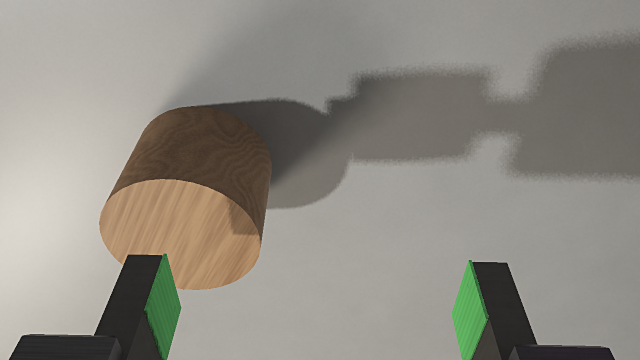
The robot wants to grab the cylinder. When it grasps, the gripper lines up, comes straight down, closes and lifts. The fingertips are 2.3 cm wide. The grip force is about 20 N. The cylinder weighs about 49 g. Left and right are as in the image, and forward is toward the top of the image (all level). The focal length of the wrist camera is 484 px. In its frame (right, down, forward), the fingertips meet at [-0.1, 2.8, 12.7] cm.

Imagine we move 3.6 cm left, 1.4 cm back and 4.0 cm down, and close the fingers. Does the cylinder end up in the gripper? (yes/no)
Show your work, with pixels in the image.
Open fingertips: [108, 214] and [324, 219]
Their height above the table: 2.6 cm
Way in: clear.
The fingers overlap it by 1.4 cm from their tips.
Width at the pads: 5.0 cm
Once gripped, the pads press on it head-on.
Weight: about 49 g
Center of mass: [194, 198], 0.3 cm horizontally from the middle of where it's gripped
The pads can hold that.
Answer: yes
